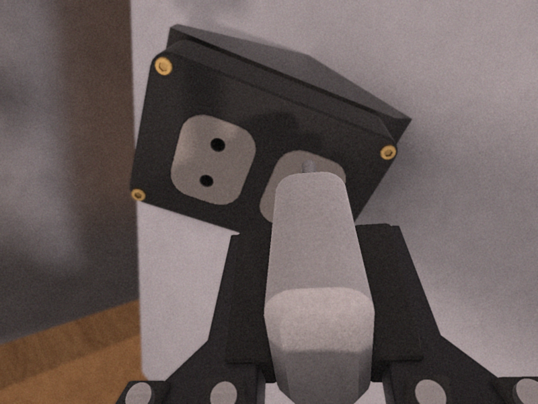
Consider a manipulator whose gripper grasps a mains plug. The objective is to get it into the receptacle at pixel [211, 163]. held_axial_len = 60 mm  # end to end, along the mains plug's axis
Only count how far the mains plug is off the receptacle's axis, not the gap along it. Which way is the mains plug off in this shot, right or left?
It's off to the right.
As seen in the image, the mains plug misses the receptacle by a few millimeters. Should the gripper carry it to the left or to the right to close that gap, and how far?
To the left, 38 mm
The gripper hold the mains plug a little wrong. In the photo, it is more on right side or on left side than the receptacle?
Right side
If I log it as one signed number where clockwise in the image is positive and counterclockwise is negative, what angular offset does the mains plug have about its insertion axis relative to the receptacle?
-27.3°
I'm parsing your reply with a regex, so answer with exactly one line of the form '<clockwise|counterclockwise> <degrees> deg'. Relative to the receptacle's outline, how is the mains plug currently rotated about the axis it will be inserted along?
counterclockwise 27.3 deg
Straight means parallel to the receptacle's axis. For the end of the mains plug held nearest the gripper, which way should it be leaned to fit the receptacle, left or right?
right
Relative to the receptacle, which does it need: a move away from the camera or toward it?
away
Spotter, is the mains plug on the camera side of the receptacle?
Yes
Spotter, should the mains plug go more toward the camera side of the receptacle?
No
